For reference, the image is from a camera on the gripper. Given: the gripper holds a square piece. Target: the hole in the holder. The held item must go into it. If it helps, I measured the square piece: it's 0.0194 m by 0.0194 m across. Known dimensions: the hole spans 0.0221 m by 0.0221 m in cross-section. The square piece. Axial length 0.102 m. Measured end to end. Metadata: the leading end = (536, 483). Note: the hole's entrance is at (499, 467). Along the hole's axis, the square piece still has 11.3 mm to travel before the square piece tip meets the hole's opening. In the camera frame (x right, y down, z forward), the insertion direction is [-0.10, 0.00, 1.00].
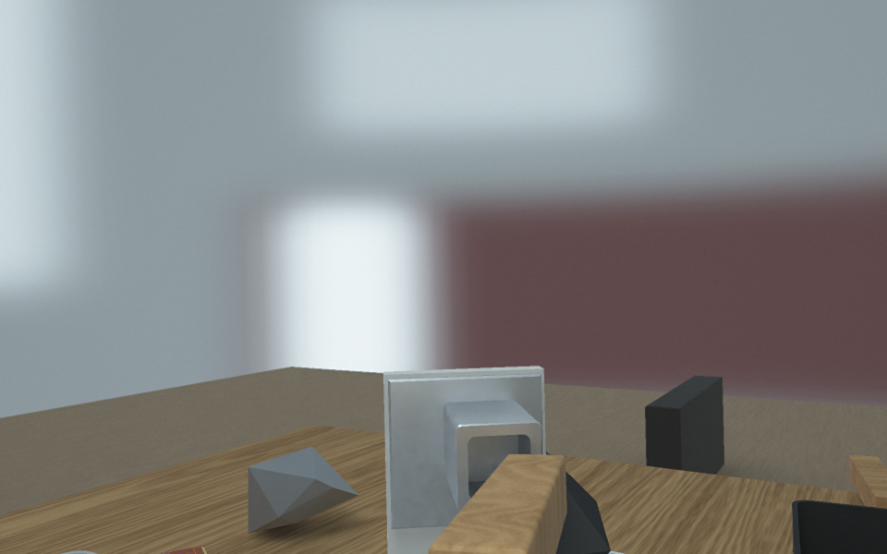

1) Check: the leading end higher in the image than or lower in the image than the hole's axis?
Lower

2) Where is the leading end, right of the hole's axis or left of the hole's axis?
Right

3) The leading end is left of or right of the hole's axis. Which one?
Right

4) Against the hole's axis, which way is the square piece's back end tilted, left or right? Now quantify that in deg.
Left, 19 deg

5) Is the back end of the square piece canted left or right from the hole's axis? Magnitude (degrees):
Left, 19 deg

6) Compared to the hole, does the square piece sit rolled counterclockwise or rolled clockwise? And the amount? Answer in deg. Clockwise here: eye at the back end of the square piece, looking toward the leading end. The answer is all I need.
0 deg

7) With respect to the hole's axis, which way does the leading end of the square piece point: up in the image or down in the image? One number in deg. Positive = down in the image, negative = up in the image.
4

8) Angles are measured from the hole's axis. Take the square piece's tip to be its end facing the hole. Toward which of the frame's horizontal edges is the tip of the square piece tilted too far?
Toward the bottom edge

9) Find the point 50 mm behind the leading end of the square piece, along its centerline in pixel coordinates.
(515, 525)

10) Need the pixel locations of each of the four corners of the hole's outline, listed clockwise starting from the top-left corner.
(467, 436), (530, 433), (531, 497), (468, 500)

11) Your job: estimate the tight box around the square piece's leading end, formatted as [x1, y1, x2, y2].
[509, 456, 564, 512]

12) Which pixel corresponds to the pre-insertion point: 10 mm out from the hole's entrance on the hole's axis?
(505, 475)

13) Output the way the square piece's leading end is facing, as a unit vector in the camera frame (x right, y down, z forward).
[0.24, 0.08, 0.97]

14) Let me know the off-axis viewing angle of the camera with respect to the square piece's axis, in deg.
14 deg

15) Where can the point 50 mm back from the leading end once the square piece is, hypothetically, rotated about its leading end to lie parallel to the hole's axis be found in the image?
(580, 541)

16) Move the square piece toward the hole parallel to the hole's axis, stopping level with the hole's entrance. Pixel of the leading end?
(529, 474)
